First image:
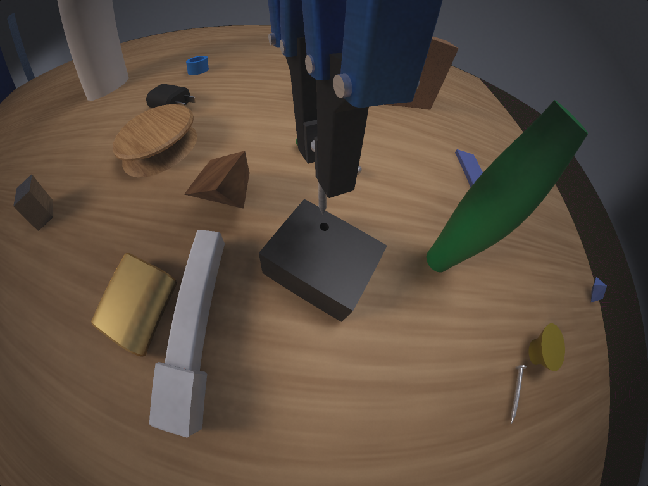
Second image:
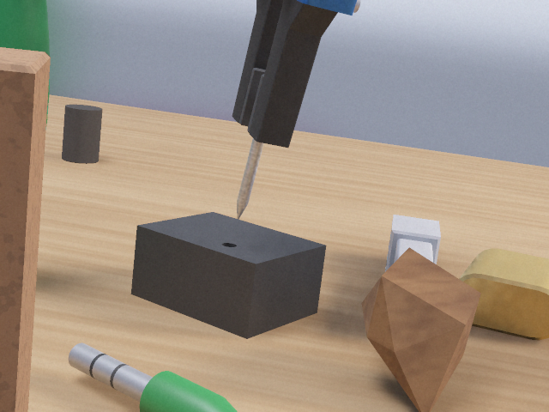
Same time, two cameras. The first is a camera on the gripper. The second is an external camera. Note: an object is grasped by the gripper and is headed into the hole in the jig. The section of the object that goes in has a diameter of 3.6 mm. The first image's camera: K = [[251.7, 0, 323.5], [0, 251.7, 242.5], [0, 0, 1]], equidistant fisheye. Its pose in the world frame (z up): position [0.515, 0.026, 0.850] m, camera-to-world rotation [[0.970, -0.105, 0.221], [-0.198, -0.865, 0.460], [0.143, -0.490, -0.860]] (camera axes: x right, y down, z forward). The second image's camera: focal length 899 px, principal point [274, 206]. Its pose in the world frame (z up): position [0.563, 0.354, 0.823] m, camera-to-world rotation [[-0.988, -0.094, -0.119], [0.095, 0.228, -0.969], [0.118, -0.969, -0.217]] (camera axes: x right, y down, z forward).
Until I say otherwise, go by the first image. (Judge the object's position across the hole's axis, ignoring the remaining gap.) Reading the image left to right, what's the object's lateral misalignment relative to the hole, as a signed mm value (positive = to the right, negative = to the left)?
-2 mm
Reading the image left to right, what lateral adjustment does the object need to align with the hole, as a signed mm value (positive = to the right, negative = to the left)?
+2 mm
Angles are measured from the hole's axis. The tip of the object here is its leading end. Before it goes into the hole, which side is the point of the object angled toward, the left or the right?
It's angled toward the right.
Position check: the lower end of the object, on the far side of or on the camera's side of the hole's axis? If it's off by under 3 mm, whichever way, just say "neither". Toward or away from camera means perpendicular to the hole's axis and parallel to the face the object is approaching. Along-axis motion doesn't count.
neither
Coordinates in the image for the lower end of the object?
[322, 214]
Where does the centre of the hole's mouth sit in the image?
[324, 226]
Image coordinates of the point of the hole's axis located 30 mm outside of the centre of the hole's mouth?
[335, 184]
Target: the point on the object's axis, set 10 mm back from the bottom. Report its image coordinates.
[322, 199]
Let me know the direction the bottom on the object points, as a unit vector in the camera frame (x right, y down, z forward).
[0.00, 0.53, 0.85]
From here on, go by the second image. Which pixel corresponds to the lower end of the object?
[238, 218]
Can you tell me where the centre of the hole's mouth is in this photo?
[229, 245]
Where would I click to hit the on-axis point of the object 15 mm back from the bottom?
[250, 172]
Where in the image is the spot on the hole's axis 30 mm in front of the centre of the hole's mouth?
[239, 149]
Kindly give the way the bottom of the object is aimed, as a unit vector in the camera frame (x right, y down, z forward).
[-0.25, 0.93, 0.26]
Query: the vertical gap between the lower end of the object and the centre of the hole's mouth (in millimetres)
9 mm
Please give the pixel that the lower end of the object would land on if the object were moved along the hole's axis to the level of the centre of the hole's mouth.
[234, 246]
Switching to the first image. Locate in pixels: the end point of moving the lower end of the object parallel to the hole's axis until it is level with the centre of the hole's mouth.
[320, 224]
